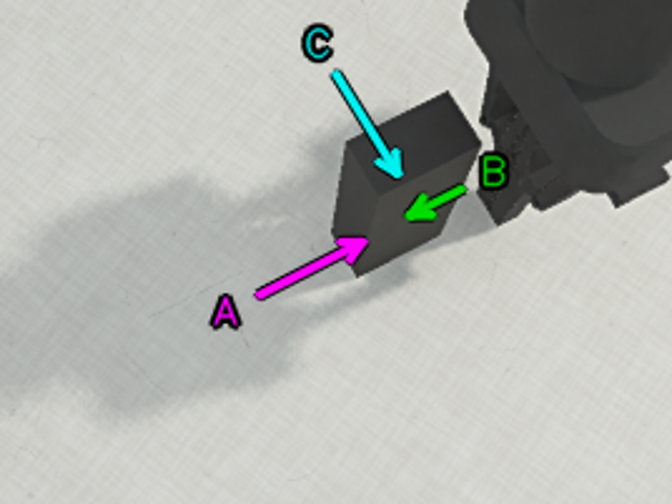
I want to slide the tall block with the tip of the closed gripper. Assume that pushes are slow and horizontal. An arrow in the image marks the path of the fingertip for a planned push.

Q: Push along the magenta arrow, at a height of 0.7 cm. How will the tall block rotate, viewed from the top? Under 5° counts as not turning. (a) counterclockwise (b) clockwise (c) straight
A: c

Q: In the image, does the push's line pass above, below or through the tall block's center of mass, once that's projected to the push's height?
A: Through it

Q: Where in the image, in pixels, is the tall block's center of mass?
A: (398, 193)

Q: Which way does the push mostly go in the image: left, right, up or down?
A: right

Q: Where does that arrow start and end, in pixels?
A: From (259, 295) to (362, 241)
